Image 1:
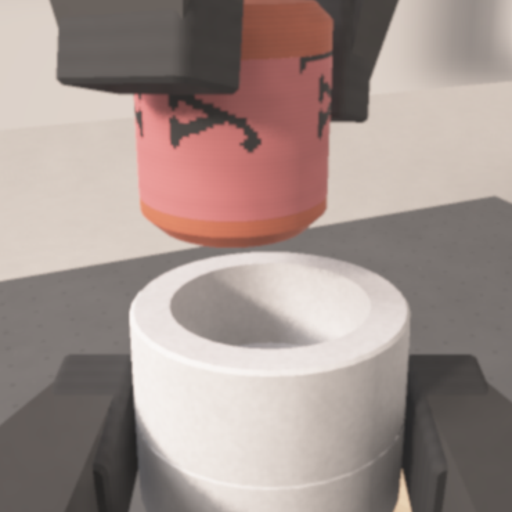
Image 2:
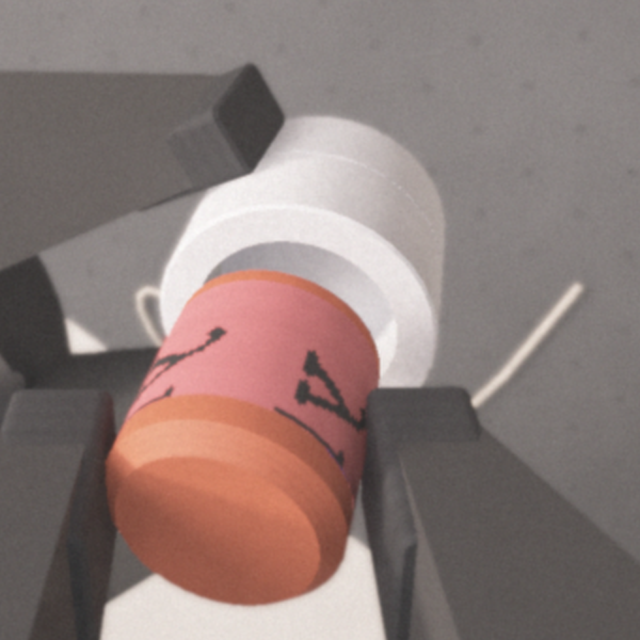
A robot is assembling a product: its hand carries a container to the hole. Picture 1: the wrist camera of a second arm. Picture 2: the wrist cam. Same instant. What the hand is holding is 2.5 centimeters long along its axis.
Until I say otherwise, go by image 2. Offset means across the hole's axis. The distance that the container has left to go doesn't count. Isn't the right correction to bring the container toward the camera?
No

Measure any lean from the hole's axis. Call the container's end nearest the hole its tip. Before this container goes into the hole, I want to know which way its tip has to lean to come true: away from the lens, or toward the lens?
Away from the lens
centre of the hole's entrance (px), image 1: (270, 300)
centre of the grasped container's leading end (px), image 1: (234, 218)
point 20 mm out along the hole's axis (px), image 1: (270, 136)
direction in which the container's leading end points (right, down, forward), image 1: [0.00, 0.95, 0.30]
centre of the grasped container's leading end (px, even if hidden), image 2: (279, 344)
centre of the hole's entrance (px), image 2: (294, 327)
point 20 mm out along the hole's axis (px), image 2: (259, 448)
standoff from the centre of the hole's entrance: 0.0095 m
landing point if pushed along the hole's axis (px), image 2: (294, 293)
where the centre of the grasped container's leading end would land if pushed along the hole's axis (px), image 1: (235, 292)

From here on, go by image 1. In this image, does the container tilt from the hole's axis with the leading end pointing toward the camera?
no

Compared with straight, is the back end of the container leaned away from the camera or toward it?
Toward the camera

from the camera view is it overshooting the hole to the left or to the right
to the left

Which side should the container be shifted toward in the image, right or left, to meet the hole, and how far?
Right, 4.2 mm
